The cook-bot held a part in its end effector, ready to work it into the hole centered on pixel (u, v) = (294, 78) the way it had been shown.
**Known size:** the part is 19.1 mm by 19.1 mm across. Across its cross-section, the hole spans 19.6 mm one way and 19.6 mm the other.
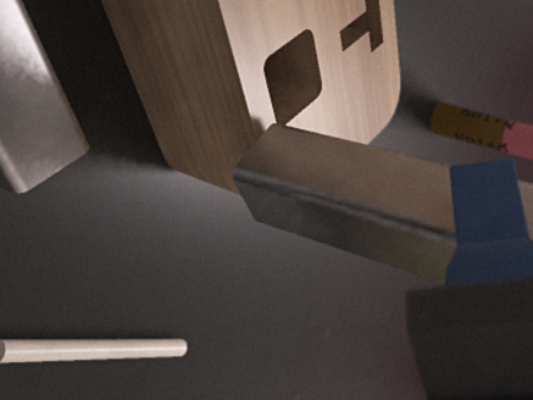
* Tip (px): (267,172)
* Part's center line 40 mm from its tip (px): (412,214)
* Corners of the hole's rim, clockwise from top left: (260,61), (311,24), (323,92), (278,131)
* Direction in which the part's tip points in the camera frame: [-0.86, -0.24, 0.46]
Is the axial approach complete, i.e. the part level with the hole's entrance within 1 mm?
No
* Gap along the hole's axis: 4 mm
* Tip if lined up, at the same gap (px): (306,81)
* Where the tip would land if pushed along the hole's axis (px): (255,168)
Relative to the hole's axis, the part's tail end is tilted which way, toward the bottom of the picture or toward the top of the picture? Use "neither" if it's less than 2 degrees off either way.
Up
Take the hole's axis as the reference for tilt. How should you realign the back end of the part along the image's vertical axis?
Tilt it down
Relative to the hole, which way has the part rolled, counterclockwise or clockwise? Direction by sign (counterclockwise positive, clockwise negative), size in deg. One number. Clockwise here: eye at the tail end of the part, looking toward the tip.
9
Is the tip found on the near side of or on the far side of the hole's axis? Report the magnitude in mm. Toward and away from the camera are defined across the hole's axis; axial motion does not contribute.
Near side, 5 mm
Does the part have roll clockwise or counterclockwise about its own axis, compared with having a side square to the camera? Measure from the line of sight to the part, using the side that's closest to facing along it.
Clockwise
